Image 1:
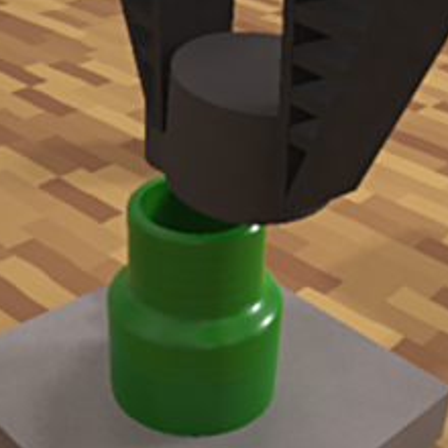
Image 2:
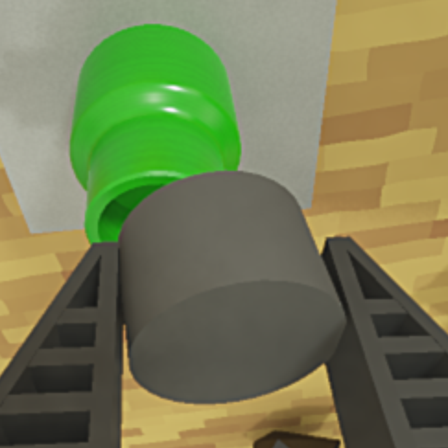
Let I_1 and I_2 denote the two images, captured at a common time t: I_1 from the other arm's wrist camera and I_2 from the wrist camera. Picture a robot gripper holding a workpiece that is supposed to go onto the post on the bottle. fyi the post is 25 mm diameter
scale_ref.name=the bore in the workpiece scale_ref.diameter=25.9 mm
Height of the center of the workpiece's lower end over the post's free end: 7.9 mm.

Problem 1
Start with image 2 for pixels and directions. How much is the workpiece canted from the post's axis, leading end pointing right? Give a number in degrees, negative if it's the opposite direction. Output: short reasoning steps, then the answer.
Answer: Leading end at x=211, y=242
10 mm back along its center line: x=223, y=292
If it were straight, that would be at x=216, y=292
The difference has a component of 6.8 px right
At about 6.96 px/mm, that's 6.8 / 6.96 = 1.0 mm
Its back end leans asin(1.0 / 10) = 6° that way, so its leading end points left
So: -6
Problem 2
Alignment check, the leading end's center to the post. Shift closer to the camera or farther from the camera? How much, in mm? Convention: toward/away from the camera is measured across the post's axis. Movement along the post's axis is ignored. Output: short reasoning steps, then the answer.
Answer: Image 2: leading end at x=211, y=242, post at x=158, y=230
Image 1: leading end at x=249, y=175, post at x=197, y=203
Let g be the gap along the axis, d the offset away from image 2's camera, and s the offset to the right in image 2
s ≈ 8.4 mm
In image 2 it looks 2.2 mm out along the axis: 0.71 g + 0.71 d - 0.04 s = 2.2
In image 1 it looks 5.1 mm out along the axis: 0.86 g - 0.33 d - 0.38 s = 5.1
Solving: g = 8.0 mm, d = -4.4 mm
So: 4.4 mm farther
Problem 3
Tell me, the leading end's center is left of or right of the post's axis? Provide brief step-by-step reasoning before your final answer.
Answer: Leading end at x=211, y=242, post at x=158, y=230
Gap along the axis ≈ 7.9 mm
Pushed straight on, it lands at x=207, y=208
Its miss has a component of 50.0 px right
Scale that way ≈ 5.98 px/mm
Offset = 50.0 / 5.98 = 8.4 mm
So: right
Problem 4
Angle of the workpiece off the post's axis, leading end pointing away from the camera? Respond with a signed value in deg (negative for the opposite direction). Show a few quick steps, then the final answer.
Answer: Leading end at x=211, y=242
10 mm back along its center line: x=223, y=292
If it were straight, that would be at x=216, y=292
The difference has a component of 0.7 px farther from the camera
At about 4.33 px/mm, that's 0.7 / 4.33 = 0.2 mm
Its back end leans asin(0.2 / 10) = 1° that way, so its leading end points closer to the camera
So: -1
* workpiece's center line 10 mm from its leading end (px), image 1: x=256, y=124
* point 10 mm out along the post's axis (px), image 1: x=198, y=153
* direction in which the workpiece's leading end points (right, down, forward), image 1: [-0.11, 0.83, 0.54]
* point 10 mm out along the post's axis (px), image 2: x=159, y=274
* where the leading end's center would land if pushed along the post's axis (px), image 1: x=247, y=215
